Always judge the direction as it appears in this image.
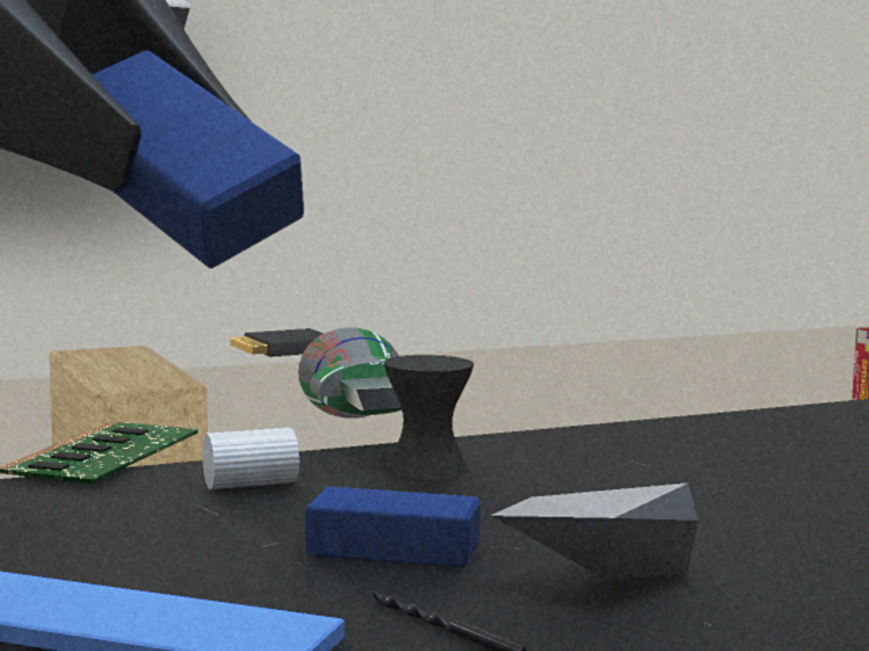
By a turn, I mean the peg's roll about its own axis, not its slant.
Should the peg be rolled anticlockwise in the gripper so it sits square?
No
